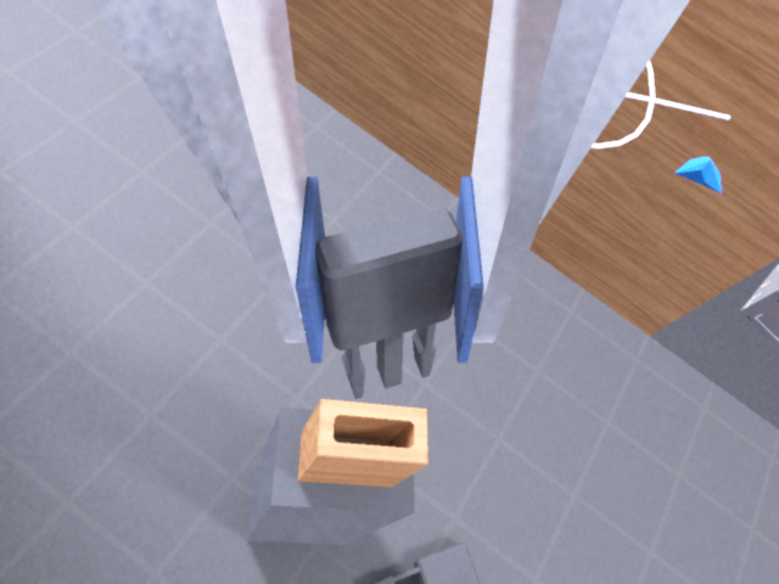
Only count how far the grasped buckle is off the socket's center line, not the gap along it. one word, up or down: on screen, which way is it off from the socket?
up
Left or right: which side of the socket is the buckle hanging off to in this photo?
left
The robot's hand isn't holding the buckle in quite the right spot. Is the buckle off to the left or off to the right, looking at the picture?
It's off to the left.
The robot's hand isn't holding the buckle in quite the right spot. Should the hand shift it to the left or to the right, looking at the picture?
It should shift it to the right.
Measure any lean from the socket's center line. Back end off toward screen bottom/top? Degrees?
Toward screen top, 8.0°
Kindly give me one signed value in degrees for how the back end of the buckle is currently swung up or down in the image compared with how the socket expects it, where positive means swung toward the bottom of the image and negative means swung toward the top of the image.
-8.0°
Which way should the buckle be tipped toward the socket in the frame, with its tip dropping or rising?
rising
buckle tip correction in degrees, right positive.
-14.9
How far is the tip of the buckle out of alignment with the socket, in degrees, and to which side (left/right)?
14.9 degrees, right
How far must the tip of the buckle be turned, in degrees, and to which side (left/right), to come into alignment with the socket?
14.9 degrees, left
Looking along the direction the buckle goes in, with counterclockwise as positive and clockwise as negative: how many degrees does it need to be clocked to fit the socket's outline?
-19.2°
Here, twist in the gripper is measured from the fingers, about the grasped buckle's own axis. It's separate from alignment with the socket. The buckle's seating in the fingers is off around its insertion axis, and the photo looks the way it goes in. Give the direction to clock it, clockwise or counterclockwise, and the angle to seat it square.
clockwise, 19.2°
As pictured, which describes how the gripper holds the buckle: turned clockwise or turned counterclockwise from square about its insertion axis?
It's held turned counterclockwise from square.
